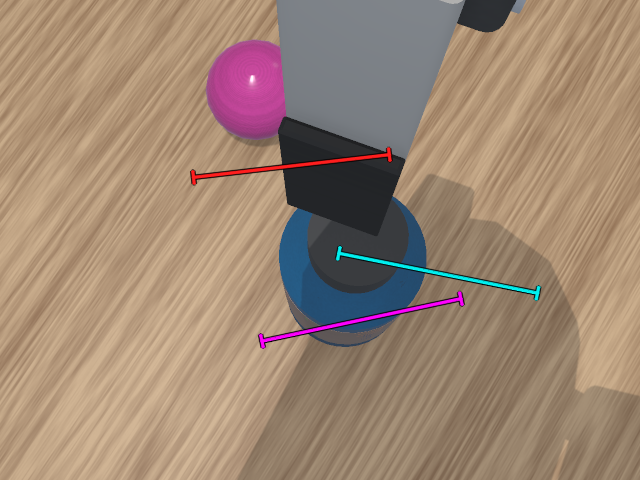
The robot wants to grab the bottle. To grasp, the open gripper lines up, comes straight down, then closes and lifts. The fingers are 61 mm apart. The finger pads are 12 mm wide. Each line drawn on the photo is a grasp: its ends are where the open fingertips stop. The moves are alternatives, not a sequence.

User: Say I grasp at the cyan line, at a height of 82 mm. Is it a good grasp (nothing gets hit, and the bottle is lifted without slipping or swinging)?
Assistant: No

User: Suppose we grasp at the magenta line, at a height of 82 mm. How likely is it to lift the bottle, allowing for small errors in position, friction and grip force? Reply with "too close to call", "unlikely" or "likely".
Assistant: unlikely
